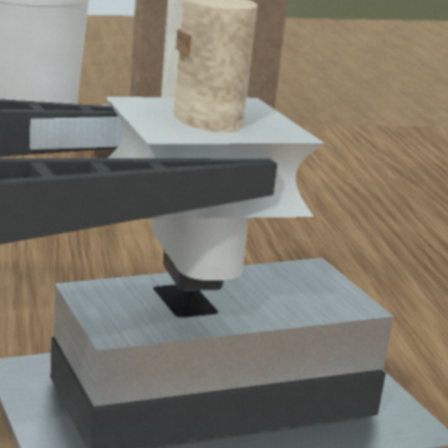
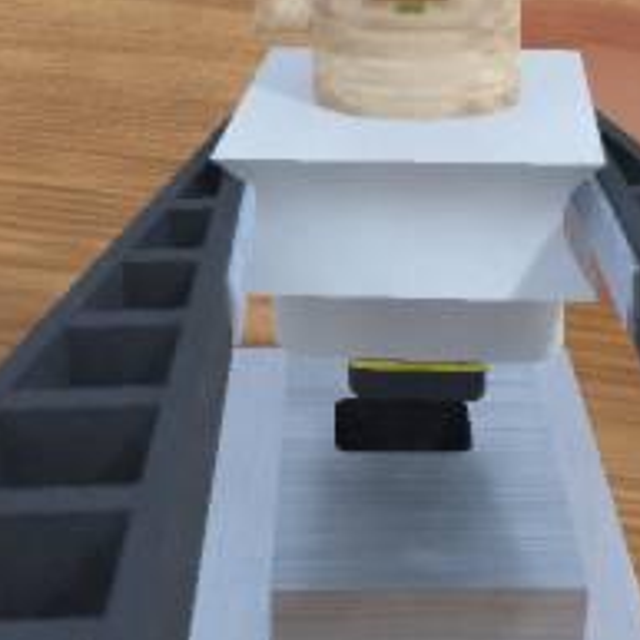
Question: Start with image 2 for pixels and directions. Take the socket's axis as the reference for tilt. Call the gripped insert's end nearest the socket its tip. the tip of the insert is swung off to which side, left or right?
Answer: right

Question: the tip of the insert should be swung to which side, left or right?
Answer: left

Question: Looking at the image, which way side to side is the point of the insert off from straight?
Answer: Right

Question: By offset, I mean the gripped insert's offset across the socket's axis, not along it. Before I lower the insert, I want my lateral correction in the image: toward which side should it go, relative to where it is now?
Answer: The left.

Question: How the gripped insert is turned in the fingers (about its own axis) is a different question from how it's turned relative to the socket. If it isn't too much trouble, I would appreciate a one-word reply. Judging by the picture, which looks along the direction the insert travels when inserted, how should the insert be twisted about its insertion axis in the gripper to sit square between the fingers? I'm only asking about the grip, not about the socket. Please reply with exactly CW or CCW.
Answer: CCW

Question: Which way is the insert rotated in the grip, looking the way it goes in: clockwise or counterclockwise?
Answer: clockwise

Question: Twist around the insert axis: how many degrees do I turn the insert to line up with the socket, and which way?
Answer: 6.3°, counterclockwise

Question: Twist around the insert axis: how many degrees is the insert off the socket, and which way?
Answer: 6.3°, clockwise

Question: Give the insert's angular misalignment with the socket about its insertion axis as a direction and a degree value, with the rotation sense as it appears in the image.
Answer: clockwise 6.3 deg
